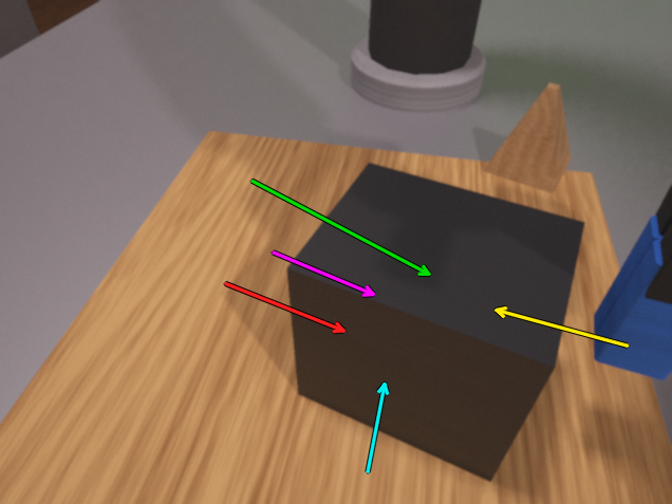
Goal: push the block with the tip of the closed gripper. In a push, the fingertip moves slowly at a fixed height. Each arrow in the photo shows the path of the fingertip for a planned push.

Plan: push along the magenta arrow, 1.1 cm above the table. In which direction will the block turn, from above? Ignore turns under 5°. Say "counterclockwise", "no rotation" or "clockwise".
clockwise
